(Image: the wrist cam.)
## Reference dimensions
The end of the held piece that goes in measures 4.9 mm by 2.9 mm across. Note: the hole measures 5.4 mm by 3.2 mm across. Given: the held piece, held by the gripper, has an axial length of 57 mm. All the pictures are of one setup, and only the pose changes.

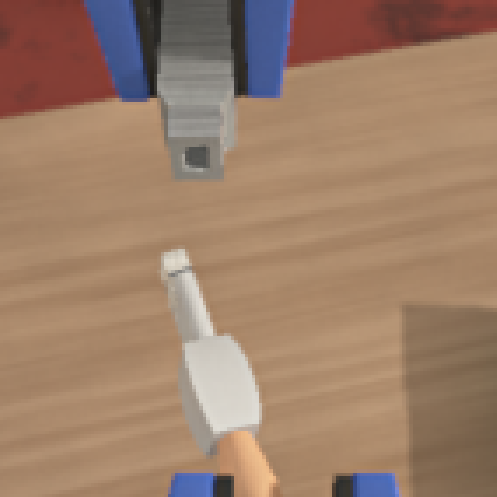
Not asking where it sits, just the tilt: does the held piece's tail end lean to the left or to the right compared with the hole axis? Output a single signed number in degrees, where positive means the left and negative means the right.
-18.3
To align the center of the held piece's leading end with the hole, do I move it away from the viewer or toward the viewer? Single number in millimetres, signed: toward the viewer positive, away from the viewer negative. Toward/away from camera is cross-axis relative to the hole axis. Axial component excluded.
-1.4
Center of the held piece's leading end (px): (171,260)
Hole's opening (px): (196,159)
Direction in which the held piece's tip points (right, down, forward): [-0.31, -0.84, 0.44]

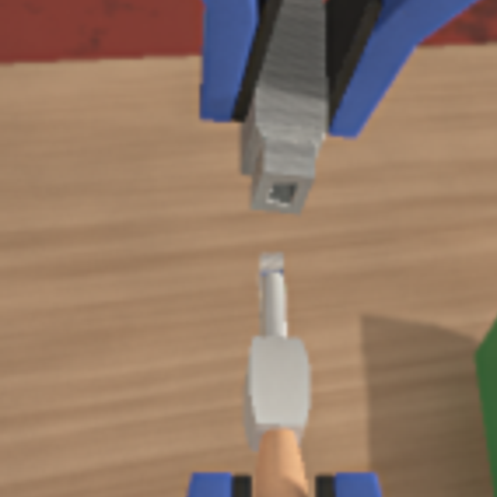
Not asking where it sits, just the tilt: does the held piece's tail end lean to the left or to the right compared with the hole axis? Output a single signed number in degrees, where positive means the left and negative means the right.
-2.4
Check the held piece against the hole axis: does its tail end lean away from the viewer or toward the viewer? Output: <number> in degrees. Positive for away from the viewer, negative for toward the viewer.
-8.6
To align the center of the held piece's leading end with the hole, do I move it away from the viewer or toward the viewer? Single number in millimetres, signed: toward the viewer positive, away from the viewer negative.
-1.6
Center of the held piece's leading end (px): (269,263)
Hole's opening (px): (282,194)
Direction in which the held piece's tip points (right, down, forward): [-0.03, -0.83, 0.55]

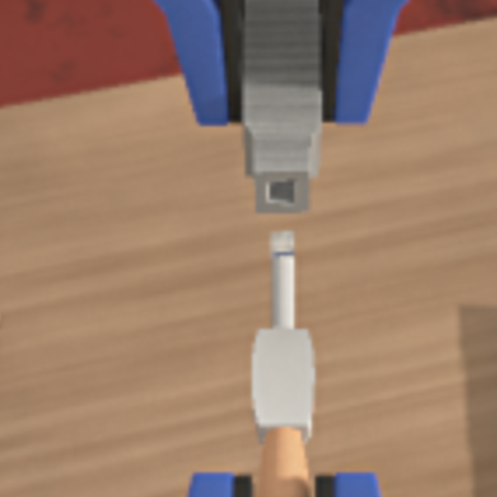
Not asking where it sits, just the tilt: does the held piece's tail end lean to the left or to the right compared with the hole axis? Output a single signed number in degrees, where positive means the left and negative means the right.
0.0
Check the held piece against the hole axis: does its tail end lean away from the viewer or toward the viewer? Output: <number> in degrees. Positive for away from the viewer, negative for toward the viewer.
0.0
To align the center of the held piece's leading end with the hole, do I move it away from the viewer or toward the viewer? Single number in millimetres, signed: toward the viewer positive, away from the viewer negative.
0.0
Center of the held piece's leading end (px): (282,240)
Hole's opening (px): (282,193)
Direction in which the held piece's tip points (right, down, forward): [0.01, -0.91, 0.42]

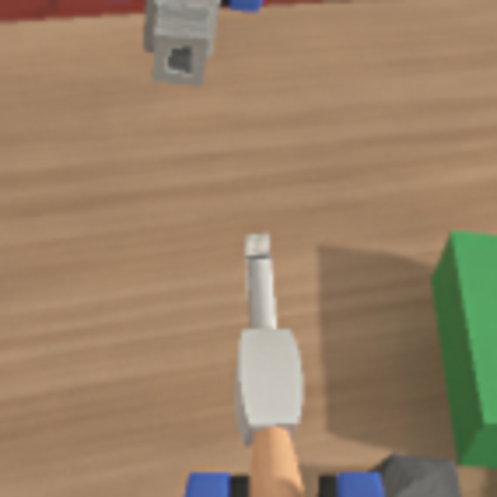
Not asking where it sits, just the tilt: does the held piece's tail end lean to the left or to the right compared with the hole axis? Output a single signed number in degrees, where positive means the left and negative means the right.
-3.0
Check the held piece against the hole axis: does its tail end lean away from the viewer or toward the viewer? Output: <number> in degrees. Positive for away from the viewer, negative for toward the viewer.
0.7
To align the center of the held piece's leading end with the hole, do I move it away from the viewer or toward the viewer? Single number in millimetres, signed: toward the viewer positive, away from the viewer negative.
0.4
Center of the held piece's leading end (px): (255,243)
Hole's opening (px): (180,61)
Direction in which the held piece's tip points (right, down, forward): [-0.07, -0.90, 0.43]

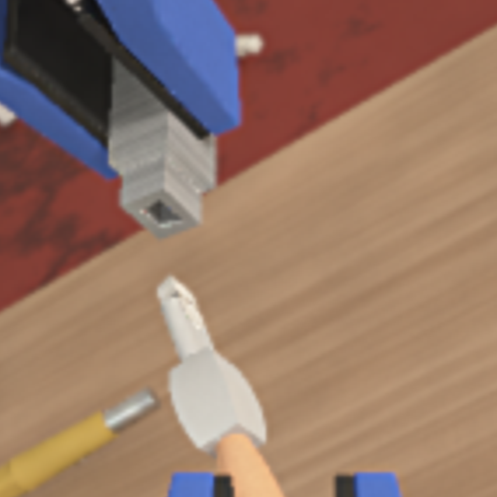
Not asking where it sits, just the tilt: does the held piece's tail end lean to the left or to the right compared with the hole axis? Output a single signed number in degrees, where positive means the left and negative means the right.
-16.6
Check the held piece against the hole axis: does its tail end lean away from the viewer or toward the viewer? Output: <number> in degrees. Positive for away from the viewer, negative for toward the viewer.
-10.4
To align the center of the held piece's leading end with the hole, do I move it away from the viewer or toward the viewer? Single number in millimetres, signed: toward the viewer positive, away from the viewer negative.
0.2
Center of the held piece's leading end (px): (172,289)
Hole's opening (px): (161,215)
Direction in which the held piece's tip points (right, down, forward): [-0.32, -0.74, 0.59]
